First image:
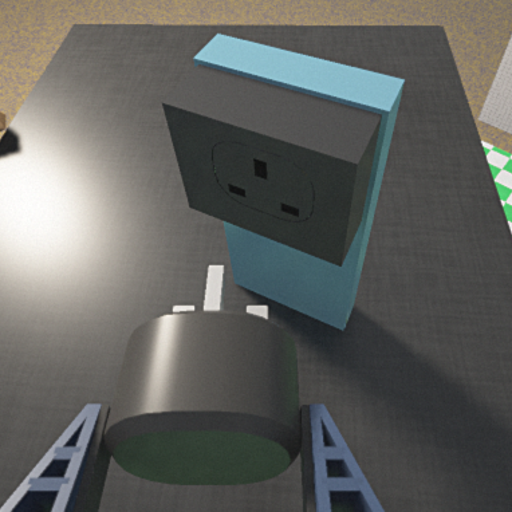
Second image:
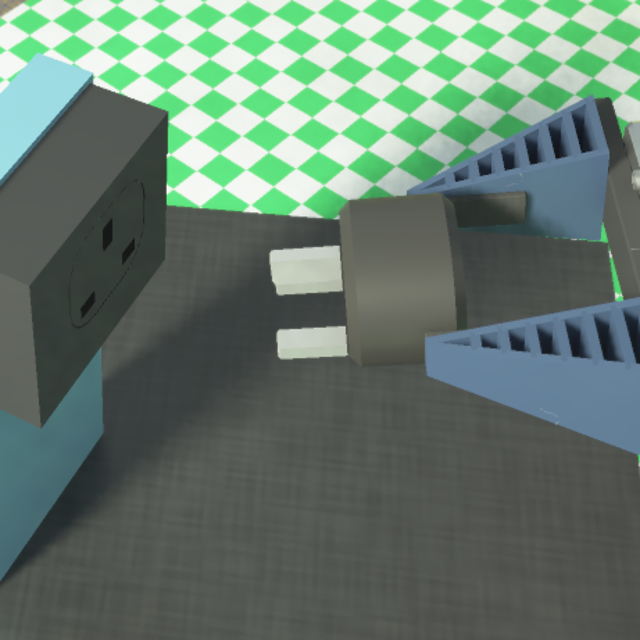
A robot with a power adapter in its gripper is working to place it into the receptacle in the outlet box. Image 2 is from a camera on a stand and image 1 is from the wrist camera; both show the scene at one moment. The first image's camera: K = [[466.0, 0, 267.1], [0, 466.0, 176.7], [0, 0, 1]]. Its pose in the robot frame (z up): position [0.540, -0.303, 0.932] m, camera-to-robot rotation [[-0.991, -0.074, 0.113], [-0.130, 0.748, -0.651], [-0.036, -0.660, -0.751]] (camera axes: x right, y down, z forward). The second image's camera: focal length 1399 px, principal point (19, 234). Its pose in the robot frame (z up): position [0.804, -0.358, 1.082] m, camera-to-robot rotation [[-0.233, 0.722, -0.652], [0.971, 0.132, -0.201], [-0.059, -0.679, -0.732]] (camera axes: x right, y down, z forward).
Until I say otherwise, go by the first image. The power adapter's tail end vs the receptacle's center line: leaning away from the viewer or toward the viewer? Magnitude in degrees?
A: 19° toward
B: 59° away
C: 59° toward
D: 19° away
A
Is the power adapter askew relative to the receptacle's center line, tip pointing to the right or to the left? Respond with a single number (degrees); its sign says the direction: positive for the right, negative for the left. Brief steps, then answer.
Tip at (219, 289)
30 mm back along its center line: (209, 391)
If it were straight, that would be at (160, 386)
The difference has a component of 42.7 px to the right
At about 4.03 px/mm, that's 42.7 / 4.03 = 10.6 mm
Its tail end leans asin(10.6 / 30) = 21° that way, so its tip points to the left
Answer: -21
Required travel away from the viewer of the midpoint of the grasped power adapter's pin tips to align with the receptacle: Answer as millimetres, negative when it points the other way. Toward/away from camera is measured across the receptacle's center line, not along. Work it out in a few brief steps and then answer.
The first image: tip at (219, 289), receptacle at (261, 183)
The second image: tip at (273, 287), receptacle at (108, 254)
Let g be the gap along the axis, d the offset away from the first image's camera, and s the offset to the right in the first image
s ≈ 6.6 mm
In the first image it looks 32.7 mm out along the axis: 0.82 g + 0.57 d - 0.01 s = 32.7
In the second image it looks -8.4 mm across the axis (down is positive): 0.86 d - 0.51 s = -8.4
Solving: g = 44.0 mm, d = -5.9 mm
Answer: 5.9
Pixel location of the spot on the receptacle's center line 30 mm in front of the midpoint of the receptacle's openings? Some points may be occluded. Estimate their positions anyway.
(219, 248)
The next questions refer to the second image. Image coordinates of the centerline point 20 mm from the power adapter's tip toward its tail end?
(354, 282)
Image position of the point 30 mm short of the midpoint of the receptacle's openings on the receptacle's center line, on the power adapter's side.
(209, 296)
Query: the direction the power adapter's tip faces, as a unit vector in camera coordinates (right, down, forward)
[-0.97, 0.07, 0.22]
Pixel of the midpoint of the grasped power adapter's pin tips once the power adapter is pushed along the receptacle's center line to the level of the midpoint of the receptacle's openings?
(123, 226)
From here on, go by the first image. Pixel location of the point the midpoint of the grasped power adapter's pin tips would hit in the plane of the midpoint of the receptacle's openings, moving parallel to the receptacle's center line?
(282, 185)
